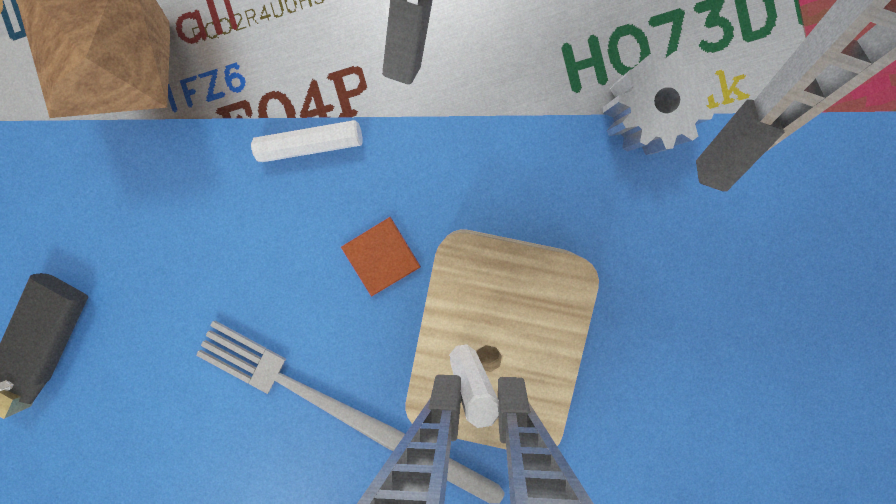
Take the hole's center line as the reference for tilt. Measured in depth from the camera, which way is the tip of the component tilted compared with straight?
Toward the camera
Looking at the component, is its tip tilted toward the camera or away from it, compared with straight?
toward
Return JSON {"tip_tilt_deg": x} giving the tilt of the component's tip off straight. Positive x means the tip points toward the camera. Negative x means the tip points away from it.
{"tip_tilt_deg": 2}
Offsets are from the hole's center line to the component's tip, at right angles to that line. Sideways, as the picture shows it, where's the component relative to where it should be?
Too far left
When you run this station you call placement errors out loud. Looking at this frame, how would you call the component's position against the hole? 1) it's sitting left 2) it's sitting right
1
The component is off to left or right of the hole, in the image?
Left
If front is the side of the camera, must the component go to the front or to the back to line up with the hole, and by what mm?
To the back, 2.2 mm.
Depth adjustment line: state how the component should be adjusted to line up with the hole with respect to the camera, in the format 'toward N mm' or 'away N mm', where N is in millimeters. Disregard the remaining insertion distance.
away 2.2 mm
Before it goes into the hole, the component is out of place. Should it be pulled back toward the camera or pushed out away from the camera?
Pushed out
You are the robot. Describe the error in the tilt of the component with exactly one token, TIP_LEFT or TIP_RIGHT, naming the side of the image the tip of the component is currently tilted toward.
TIP_LEFT
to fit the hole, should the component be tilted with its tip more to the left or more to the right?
right
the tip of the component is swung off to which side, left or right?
left
